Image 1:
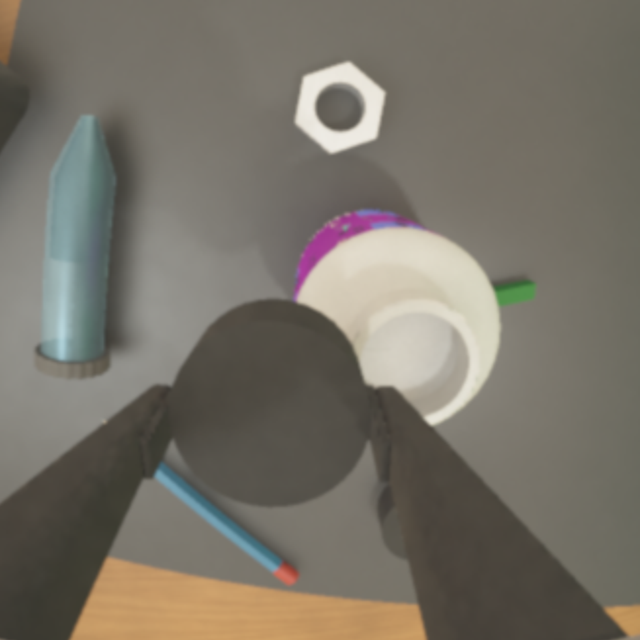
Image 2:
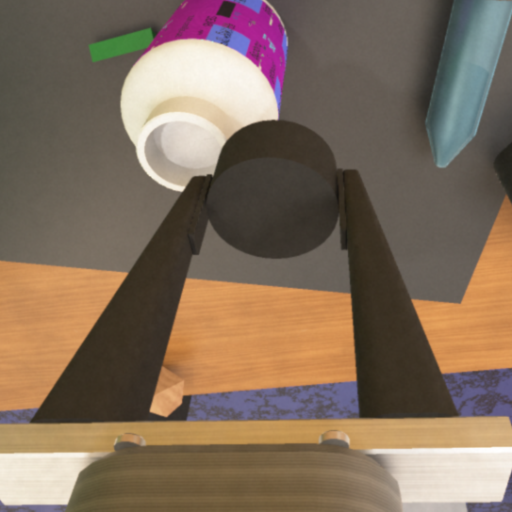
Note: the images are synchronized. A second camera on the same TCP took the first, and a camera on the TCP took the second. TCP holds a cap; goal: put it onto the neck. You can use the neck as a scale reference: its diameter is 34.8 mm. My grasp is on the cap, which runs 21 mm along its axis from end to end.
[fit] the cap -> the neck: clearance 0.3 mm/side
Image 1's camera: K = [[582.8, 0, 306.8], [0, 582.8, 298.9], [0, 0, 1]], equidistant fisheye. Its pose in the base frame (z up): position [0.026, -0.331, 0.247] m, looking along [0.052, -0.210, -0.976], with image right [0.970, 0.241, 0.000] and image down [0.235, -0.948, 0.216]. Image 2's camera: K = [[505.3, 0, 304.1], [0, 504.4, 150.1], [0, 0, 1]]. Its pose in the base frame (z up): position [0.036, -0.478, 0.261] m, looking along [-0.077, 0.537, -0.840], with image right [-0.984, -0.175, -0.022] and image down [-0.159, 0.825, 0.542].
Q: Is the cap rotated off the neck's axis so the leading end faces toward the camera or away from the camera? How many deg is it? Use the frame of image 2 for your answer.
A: toward, 1°

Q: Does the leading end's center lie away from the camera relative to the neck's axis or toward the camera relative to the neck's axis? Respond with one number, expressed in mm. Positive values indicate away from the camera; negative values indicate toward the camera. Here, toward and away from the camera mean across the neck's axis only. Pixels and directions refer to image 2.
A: -12

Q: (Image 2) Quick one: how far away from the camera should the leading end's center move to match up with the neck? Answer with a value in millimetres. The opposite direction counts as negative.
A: 12
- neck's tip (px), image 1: (415, 366)
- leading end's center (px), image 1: (274, 383)
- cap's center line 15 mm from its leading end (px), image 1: (270, 408)
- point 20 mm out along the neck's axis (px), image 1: (431, 396)
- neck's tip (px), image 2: (183, 155)
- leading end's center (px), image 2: (277, 170)
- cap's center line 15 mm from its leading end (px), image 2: (274, 198)
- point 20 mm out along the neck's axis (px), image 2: (170, 188)
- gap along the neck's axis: 12 mm
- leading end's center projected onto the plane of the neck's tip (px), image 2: (279, 151)
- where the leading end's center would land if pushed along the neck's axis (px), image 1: (277, 366)

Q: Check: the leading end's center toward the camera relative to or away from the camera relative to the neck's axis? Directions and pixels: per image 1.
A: toward

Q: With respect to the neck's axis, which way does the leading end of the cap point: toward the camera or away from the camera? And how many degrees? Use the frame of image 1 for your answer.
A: away, 1°

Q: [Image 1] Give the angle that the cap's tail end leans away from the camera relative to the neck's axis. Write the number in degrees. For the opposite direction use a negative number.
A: -1
